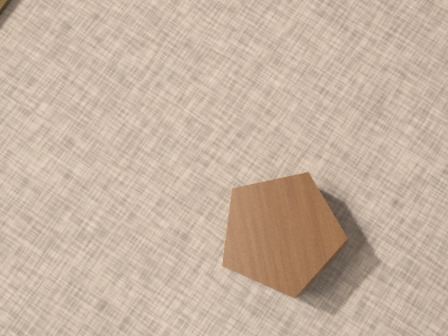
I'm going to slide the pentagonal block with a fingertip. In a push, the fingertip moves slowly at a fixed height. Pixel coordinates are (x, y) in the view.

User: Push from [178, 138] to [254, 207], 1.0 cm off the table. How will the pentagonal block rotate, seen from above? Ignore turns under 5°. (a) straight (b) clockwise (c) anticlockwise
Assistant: a
